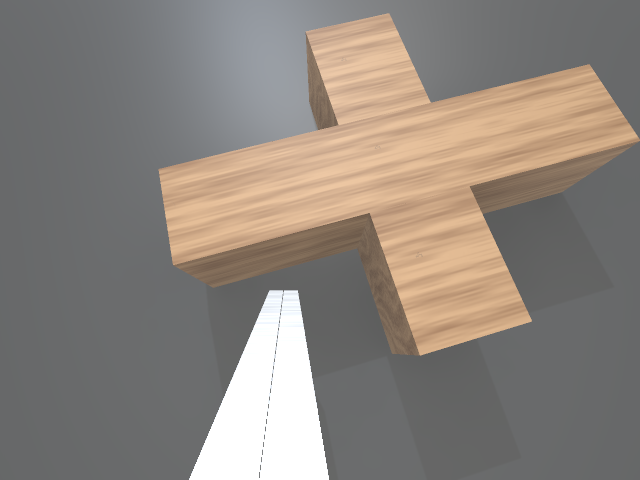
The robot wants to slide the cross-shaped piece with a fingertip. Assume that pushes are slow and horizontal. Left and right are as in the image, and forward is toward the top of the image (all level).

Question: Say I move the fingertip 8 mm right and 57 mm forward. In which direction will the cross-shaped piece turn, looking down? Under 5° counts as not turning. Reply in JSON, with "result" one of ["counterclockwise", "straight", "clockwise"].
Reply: {"result": "clockwise"}

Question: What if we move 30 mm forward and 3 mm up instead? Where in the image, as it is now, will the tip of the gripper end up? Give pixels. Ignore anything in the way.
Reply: (287, 201)

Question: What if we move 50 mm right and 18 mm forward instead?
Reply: (457, 242)

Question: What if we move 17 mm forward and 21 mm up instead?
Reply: (278, 222)

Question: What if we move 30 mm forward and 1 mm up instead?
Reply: (288, 204)

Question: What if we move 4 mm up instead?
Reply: (283, 303)
